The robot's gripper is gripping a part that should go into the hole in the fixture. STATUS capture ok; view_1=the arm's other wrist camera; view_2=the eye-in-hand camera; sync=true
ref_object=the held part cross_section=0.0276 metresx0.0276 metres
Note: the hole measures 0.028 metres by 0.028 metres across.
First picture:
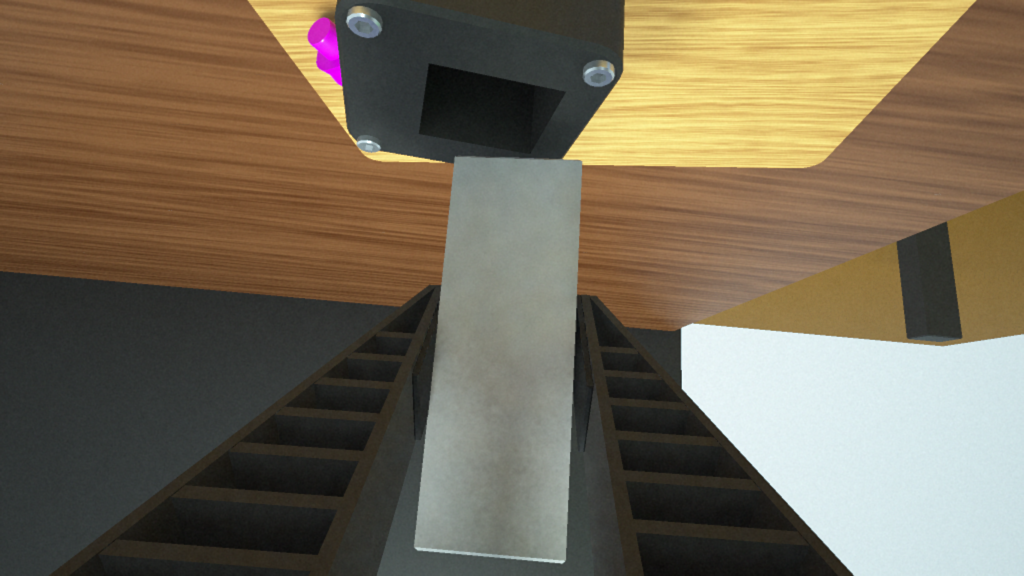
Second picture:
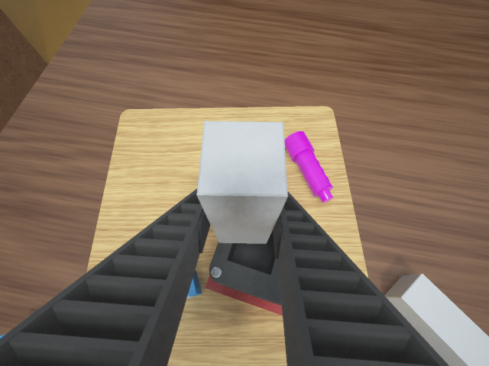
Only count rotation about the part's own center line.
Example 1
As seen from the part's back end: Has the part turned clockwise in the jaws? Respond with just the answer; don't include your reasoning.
no
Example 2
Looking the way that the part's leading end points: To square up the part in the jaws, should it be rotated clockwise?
yes
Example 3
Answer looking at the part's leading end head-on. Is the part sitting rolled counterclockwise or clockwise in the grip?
clockwise
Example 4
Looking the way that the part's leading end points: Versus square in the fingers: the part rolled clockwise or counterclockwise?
counterclockwise
